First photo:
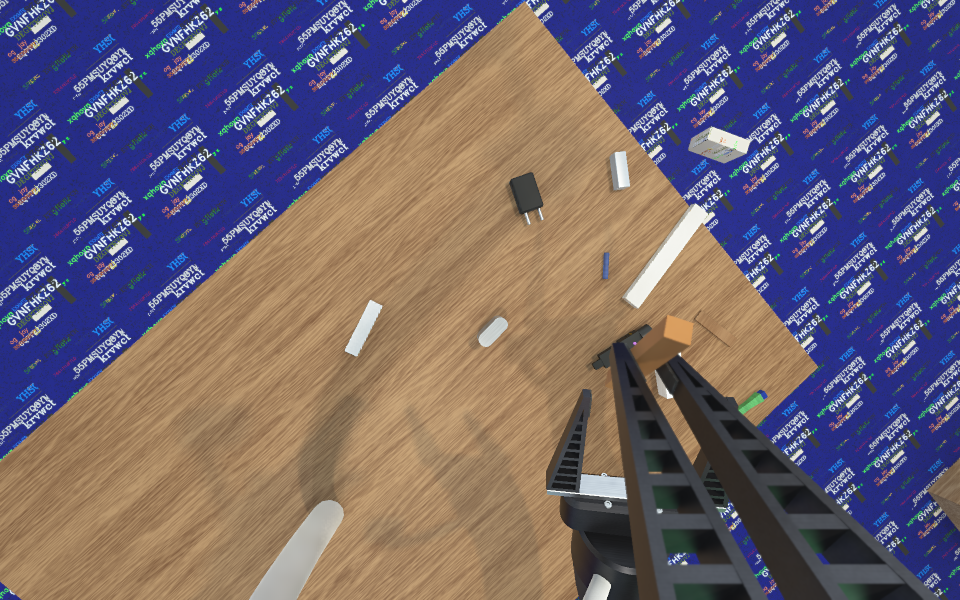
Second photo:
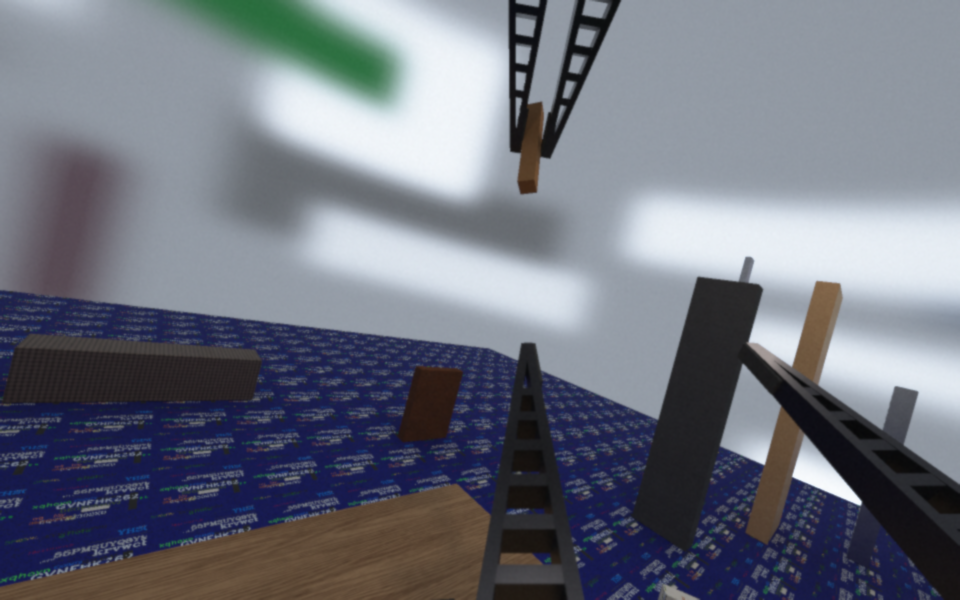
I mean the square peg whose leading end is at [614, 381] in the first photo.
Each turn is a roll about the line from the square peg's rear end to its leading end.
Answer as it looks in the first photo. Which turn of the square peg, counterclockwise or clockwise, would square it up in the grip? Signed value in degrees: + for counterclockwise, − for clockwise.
22

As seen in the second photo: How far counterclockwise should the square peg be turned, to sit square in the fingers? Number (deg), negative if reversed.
-22

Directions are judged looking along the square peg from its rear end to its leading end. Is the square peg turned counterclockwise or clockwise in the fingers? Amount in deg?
clockwise, 22 deg
